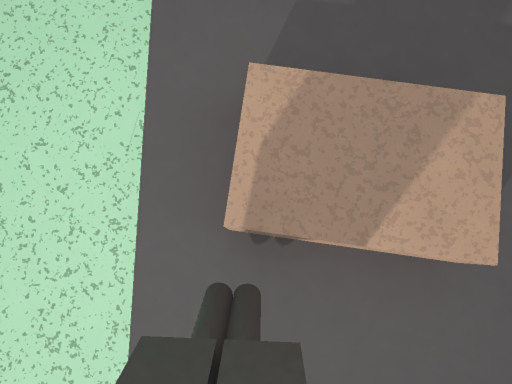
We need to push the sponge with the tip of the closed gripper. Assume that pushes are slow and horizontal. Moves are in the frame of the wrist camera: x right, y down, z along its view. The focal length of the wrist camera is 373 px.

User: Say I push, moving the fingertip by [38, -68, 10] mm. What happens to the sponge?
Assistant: It slides, and turns clockwise by about 30° (seen from above).
